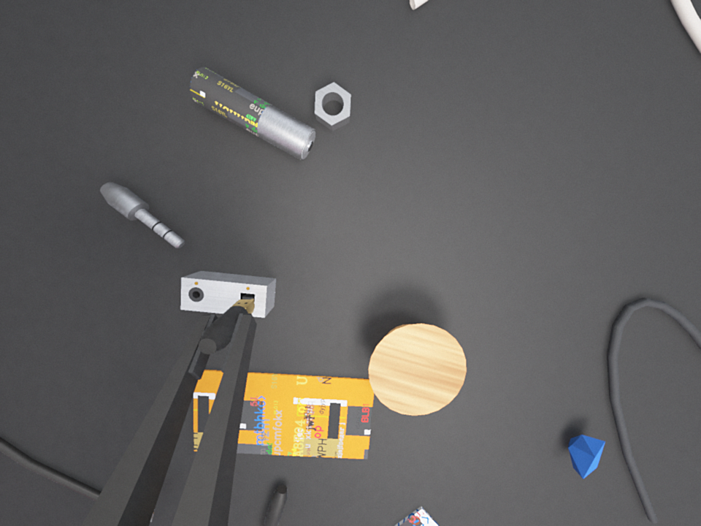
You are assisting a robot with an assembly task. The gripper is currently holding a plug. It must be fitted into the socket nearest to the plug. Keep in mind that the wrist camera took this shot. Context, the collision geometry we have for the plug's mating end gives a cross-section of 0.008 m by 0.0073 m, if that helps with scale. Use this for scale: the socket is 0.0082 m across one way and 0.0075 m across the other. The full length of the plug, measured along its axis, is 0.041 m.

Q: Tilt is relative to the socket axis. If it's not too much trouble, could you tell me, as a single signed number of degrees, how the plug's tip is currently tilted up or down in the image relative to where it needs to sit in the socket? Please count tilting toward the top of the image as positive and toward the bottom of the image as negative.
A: +4°
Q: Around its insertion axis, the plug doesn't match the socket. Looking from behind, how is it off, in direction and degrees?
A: Counter-clockwise by 7°
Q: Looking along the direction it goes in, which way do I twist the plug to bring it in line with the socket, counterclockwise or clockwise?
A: Twist it 7° clockwise.
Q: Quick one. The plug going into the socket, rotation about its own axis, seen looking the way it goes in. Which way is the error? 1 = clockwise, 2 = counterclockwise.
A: 2
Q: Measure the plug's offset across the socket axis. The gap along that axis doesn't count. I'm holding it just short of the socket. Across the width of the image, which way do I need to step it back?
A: To the left.
